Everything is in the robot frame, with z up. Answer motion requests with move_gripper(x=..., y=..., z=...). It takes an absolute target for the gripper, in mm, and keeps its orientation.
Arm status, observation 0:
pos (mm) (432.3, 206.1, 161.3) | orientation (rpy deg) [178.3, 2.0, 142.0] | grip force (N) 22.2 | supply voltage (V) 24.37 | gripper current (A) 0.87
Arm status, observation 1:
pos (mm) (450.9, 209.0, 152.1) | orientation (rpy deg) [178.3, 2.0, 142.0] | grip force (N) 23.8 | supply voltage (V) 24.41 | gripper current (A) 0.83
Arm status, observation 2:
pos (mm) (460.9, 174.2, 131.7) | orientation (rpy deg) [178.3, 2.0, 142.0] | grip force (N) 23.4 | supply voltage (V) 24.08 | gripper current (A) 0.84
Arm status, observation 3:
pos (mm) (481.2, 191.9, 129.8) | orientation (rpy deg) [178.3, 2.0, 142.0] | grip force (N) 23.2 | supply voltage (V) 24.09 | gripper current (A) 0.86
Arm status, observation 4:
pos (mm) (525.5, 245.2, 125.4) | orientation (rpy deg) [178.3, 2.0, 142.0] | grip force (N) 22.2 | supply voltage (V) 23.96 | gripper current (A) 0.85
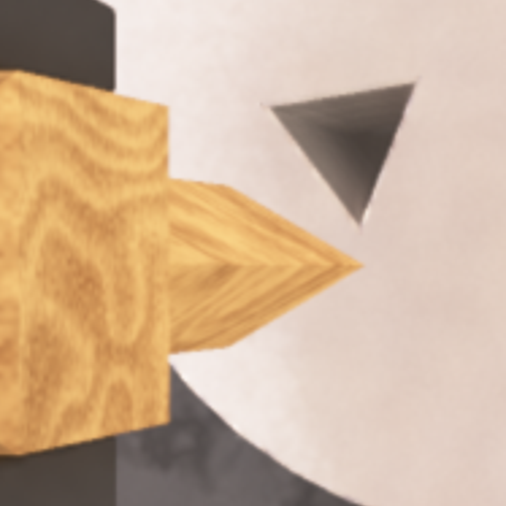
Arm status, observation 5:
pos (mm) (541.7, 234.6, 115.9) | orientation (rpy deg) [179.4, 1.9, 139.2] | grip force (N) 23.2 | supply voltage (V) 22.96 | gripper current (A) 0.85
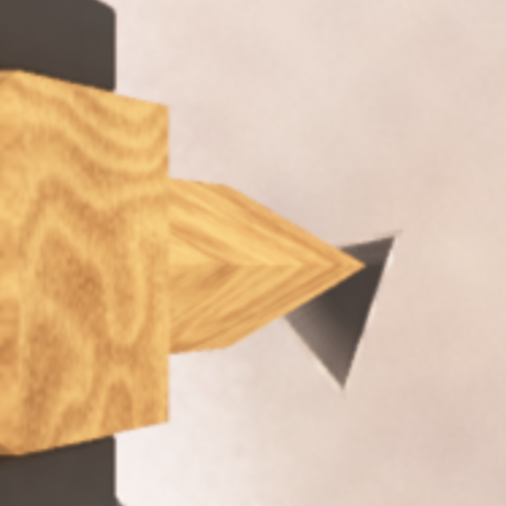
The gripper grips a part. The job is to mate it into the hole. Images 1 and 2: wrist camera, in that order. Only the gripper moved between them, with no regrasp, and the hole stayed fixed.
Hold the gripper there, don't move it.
move_gripper(x=541.7, y=234.6, z=115.9)
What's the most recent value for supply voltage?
22.96 V
